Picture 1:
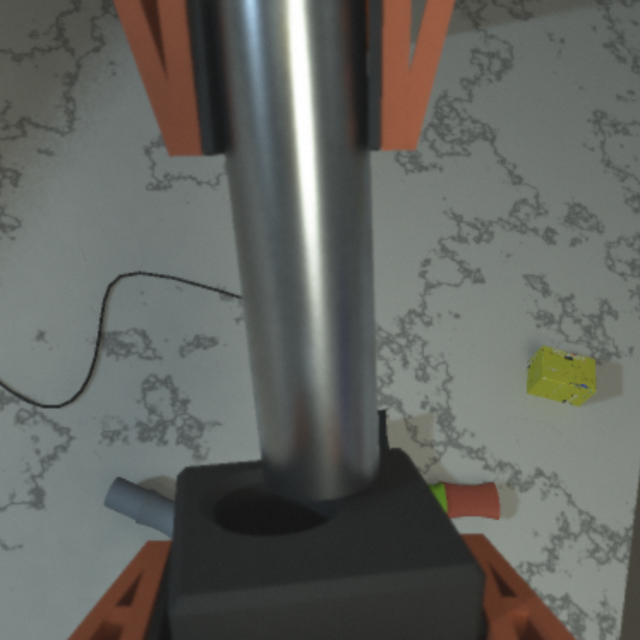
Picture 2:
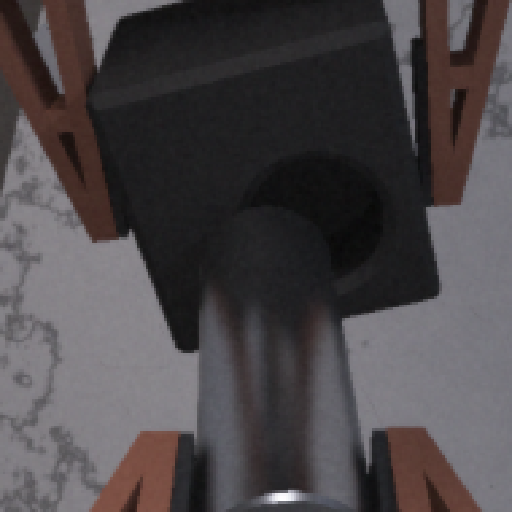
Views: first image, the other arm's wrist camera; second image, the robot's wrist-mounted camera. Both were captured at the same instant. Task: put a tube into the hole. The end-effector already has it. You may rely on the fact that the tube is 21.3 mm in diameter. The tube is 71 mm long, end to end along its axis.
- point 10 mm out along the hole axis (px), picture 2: (318, 257)
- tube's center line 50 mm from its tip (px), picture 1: (298, 168)
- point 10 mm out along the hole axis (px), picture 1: (270, 447)
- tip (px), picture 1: (321, 472)
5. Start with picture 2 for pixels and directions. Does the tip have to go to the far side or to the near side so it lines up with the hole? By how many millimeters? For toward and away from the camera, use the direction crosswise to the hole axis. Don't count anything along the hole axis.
near side, 5.3 mm
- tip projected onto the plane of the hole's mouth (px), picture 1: (321, 485)
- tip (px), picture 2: (266, 266)
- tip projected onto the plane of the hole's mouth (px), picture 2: (266, 259)
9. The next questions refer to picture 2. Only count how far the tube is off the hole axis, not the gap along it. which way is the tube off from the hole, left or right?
left
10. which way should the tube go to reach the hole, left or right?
right
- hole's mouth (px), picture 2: (316, 228)
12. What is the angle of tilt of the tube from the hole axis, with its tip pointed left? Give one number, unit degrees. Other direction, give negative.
2
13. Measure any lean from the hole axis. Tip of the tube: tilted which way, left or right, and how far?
2° to the left
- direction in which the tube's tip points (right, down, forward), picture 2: [-0.06, -0.60, 0.80]
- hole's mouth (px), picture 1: (273, 498)
